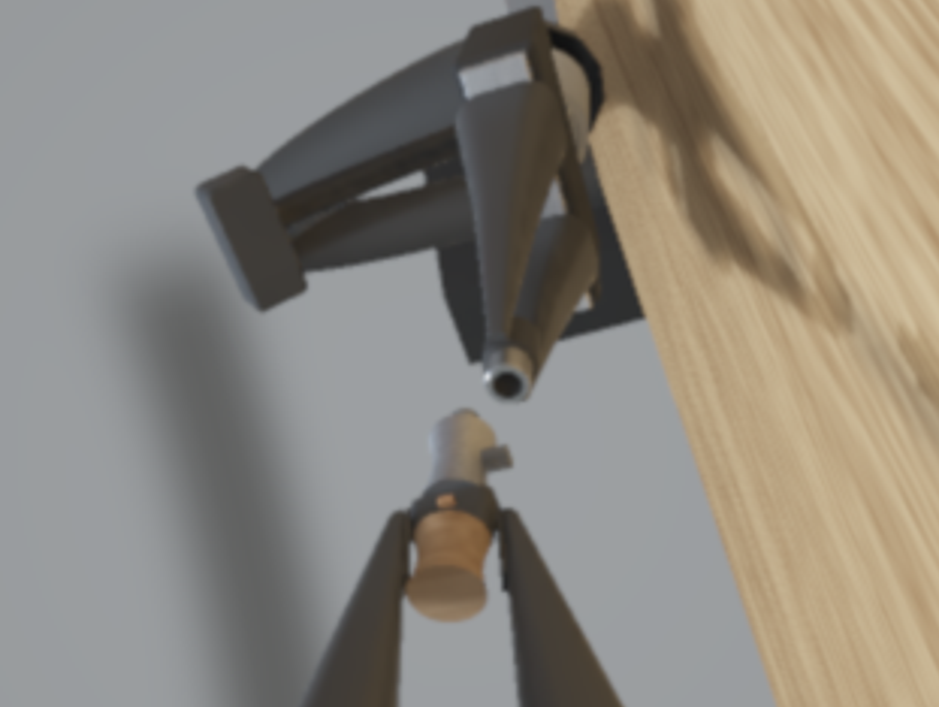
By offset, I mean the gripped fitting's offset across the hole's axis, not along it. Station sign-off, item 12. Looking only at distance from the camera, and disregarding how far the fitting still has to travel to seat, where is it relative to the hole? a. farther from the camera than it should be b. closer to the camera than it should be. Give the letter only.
b
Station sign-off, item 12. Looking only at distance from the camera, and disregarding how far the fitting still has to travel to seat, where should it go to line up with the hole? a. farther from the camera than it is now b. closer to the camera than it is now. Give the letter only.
a
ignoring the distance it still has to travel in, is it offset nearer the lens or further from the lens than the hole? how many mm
nearer the lens, 6.1 mm
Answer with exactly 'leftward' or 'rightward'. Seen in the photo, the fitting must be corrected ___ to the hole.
rightward
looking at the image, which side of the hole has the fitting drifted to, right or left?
left
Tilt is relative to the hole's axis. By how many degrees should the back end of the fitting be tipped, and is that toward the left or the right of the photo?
3°, toward the left.
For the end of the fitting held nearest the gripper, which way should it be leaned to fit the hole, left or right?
left
